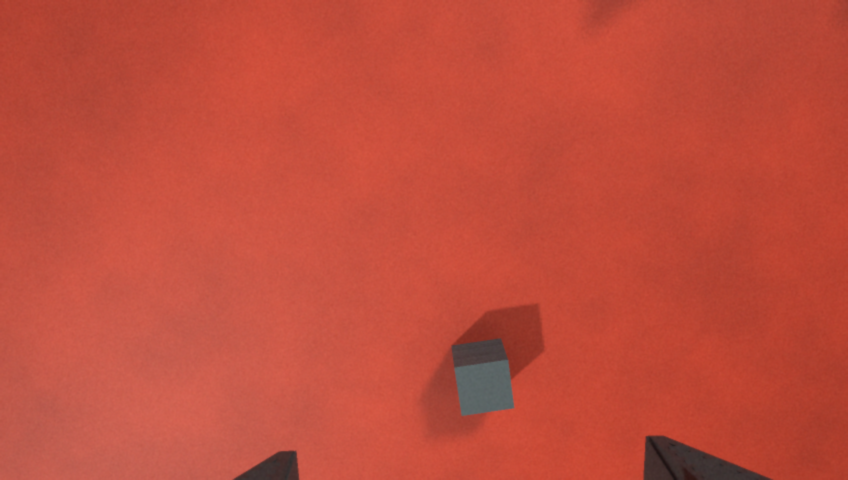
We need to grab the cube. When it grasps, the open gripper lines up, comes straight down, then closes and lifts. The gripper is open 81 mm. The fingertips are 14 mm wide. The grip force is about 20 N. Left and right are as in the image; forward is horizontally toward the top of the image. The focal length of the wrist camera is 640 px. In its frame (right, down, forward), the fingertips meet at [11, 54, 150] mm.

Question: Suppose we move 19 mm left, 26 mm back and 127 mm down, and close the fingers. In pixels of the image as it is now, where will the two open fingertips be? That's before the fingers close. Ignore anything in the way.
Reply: [308, 354] and [493, 346]

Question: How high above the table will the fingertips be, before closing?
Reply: 7 mm

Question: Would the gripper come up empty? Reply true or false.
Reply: true

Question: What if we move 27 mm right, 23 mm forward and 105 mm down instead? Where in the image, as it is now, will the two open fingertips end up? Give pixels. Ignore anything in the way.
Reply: [414, 259] and [623, 250]

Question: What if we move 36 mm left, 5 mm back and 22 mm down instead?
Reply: [181, 444] and [482, 432]

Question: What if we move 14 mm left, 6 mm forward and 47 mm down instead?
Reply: [278, 365] and [545, 354]

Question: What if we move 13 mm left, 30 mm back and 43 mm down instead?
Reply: [285, 477] and [545, 466]

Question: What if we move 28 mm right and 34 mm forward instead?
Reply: [419, 339] and [783, 324]
